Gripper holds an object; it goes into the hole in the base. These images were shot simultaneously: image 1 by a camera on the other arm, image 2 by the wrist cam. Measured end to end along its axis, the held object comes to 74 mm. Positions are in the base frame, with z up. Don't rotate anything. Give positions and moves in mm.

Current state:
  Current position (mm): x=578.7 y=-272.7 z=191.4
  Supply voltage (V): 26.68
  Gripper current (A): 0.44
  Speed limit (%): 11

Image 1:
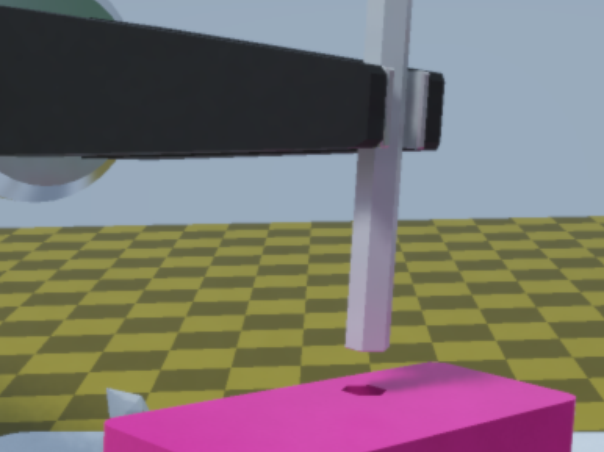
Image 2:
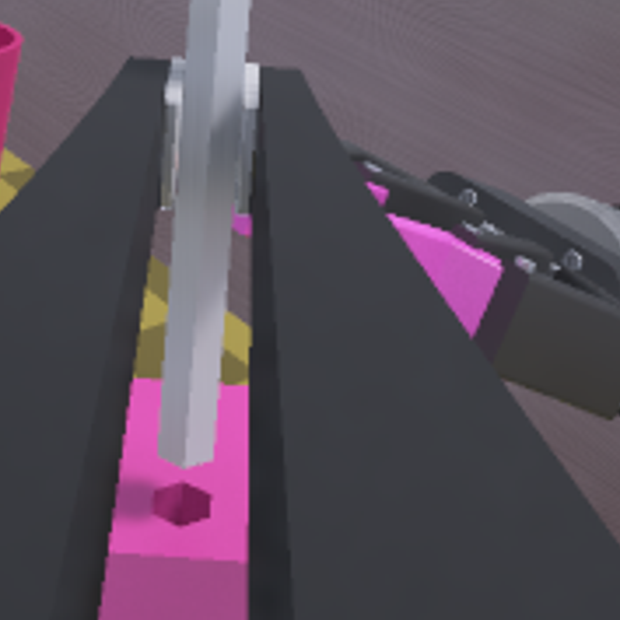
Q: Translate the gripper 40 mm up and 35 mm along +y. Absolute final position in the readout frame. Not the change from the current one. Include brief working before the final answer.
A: Now at x=578.7 y=-272.7 z=191.4
Move by x=0.0 y=35.0 z=40.0
x: 578.7 + 0.0 = 578.7
y: -272.7 + 35.0 = -237.7
z: 191.4 + 40.0 = 231.4
Final answer: x=578.7 y=-237.7 z=231.4

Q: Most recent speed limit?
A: 11%
